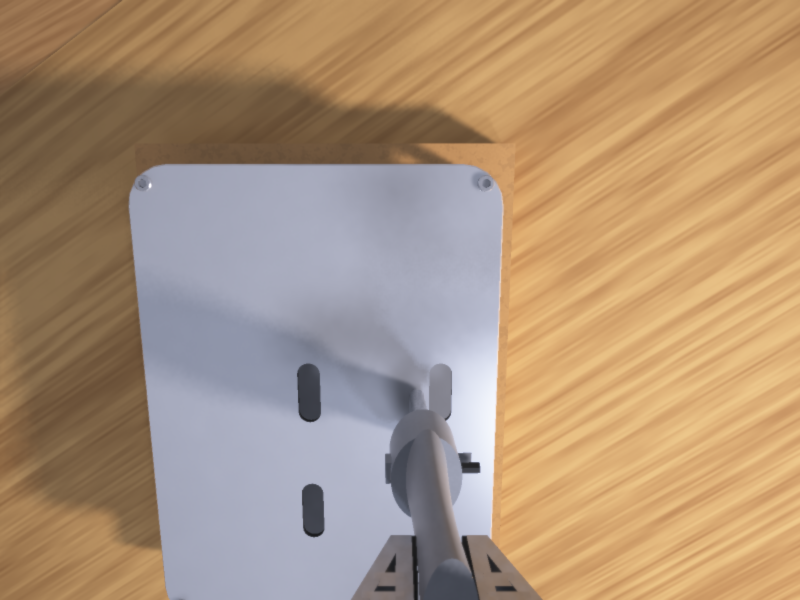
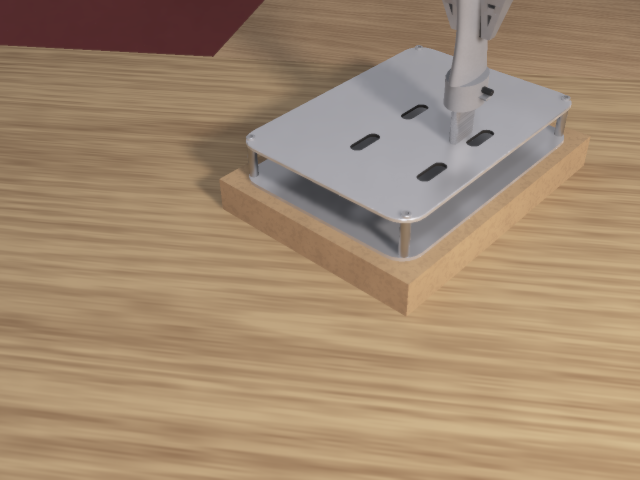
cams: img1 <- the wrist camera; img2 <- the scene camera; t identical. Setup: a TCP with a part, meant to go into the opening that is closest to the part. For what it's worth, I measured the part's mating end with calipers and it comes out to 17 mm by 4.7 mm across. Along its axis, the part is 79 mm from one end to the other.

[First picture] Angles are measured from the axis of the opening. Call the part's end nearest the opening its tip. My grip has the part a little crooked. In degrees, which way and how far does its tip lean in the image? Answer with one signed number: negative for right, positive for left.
2°

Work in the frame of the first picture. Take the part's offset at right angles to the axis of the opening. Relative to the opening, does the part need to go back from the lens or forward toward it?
Forward toward the lens, 5 mm.

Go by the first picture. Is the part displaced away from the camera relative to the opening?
Yes

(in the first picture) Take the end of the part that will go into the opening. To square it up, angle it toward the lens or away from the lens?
Away from the lens

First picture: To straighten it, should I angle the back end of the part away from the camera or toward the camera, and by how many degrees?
Toward the camera, 4 degrees

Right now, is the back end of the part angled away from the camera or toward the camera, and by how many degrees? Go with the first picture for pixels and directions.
Away from the camera, 4 degrees

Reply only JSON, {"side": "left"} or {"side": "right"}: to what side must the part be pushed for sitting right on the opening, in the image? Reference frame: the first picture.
{"side": "right"}

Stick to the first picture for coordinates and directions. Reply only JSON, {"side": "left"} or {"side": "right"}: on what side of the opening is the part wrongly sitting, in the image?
{"side": "left"}
